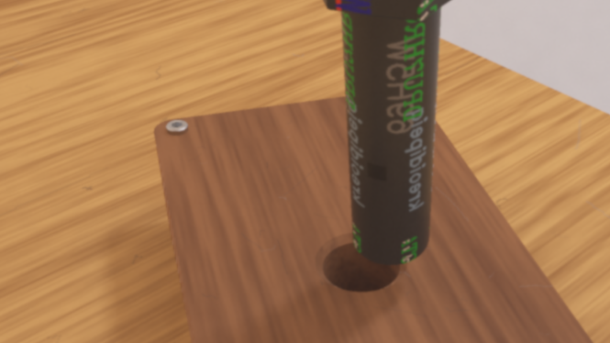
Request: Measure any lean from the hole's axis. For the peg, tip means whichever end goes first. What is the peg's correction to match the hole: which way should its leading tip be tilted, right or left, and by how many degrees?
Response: Left, 2 degrees

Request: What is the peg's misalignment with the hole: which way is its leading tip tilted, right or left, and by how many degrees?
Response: Right, 2 degrees

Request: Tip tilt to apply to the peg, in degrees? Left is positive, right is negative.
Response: +2°

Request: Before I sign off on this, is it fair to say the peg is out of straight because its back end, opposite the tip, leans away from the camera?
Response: No

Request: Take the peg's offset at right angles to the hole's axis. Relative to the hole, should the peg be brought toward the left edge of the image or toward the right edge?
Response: It should be brought toward the left edge.

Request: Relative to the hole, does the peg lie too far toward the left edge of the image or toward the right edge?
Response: It lies too far toward the right edge.

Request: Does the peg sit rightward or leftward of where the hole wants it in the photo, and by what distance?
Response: Rightward, 5 mm

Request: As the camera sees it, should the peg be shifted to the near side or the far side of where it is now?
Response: the far side

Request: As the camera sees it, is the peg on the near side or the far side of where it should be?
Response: the near side
